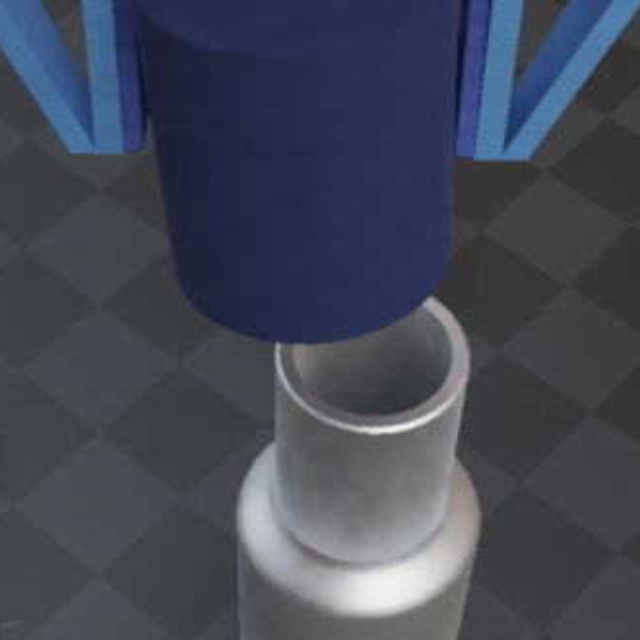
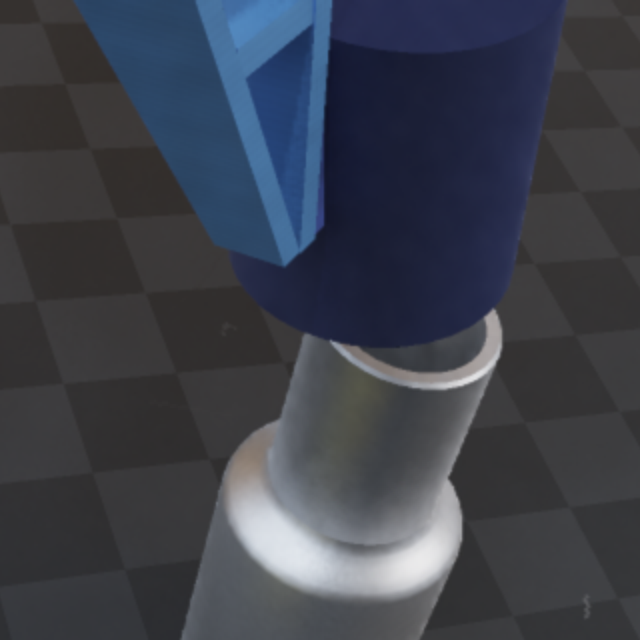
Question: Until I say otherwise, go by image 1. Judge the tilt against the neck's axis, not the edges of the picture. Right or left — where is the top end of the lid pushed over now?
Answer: It is pushed over to the left.

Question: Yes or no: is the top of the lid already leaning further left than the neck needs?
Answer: yes

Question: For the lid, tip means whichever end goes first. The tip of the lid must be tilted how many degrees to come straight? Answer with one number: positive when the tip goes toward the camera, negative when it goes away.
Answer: -8°

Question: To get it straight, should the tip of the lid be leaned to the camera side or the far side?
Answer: Lean it 8° to the far side.

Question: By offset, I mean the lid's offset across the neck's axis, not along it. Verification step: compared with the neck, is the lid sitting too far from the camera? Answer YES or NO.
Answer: YES

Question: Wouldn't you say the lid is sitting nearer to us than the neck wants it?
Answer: No

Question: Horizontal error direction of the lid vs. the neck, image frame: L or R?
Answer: L

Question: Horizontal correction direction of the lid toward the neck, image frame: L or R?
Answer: R

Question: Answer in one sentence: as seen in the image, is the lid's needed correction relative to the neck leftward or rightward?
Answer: Its needed correction is rightward.
